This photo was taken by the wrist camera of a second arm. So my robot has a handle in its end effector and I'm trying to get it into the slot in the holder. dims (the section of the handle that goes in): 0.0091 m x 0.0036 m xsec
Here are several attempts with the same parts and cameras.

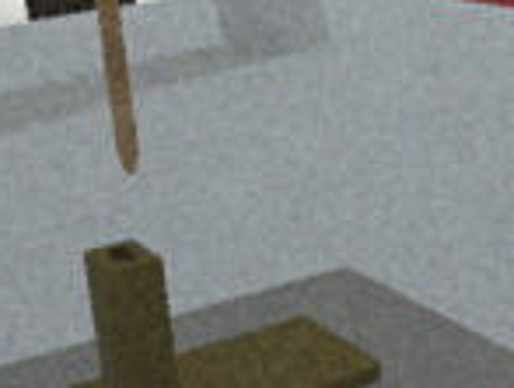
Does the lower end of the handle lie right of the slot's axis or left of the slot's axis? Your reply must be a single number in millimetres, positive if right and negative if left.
5

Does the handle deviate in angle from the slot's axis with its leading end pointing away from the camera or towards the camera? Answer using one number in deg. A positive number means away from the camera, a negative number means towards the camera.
0.0
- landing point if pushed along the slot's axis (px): (143, 267)
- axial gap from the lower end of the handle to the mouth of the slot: 23 mm

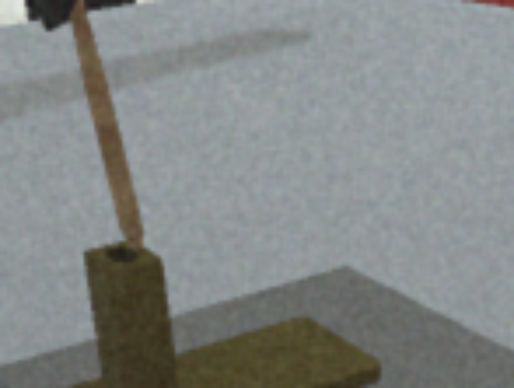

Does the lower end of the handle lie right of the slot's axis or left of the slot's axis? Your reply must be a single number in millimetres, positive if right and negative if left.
4

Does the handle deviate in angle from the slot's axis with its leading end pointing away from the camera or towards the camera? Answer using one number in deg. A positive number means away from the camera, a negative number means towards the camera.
-5.7
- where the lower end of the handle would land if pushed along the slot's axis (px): (136, 251)
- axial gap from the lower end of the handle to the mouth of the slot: 1 mm

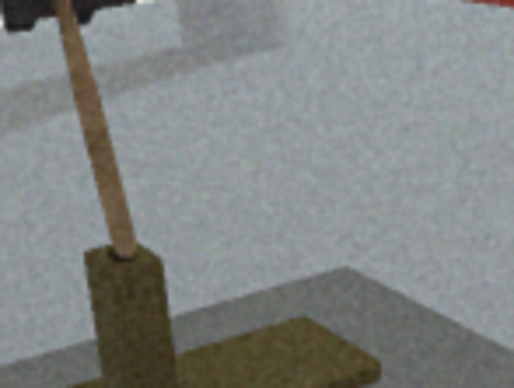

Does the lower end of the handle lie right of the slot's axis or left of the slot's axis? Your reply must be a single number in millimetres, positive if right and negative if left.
1

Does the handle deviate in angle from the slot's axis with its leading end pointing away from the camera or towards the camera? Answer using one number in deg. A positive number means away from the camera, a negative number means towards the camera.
-5.5
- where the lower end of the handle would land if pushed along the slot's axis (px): (127, 259)
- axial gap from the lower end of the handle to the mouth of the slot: 1 mm

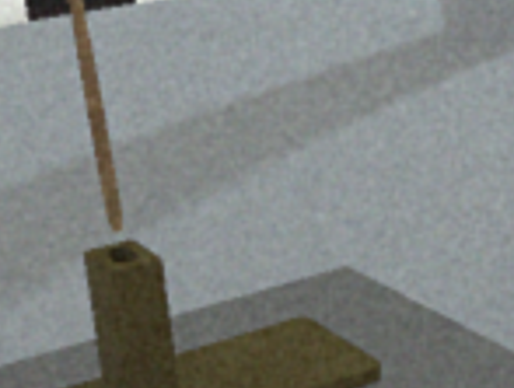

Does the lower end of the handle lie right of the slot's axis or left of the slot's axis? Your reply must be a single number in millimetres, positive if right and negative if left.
0

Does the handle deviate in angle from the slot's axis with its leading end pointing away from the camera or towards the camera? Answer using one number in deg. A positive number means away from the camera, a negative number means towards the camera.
7.9
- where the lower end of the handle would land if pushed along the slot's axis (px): (120, 257)
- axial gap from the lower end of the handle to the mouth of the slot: 8 mm

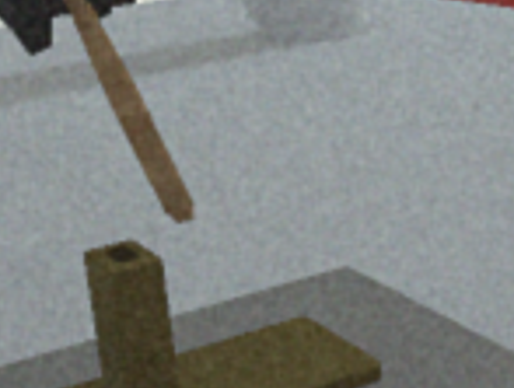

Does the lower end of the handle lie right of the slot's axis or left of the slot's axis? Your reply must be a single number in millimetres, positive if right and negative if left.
16

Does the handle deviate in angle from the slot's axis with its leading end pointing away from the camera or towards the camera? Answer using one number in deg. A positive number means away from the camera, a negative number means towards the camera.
1.9
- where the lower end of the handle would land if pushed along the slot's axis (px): (185, 223)
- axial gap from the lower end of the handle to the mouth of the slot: 1 mm

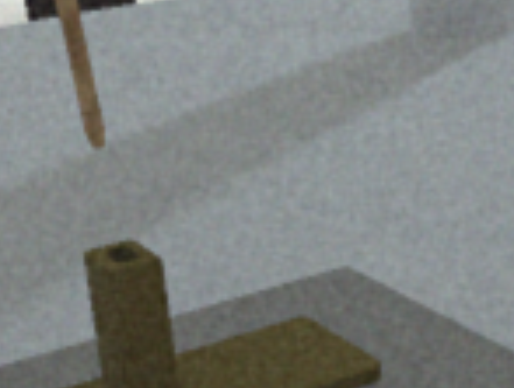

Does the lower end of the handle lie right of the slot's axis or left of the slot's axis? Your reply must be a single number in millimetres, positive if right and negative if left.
-2

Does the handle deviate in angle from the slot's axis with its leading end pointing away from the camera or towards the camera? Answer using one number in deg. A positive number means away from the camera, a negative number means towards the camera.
-8.5
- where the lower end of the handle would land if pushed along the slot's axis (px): (114, 256)
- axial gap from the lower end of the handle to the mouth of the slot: 27 mm
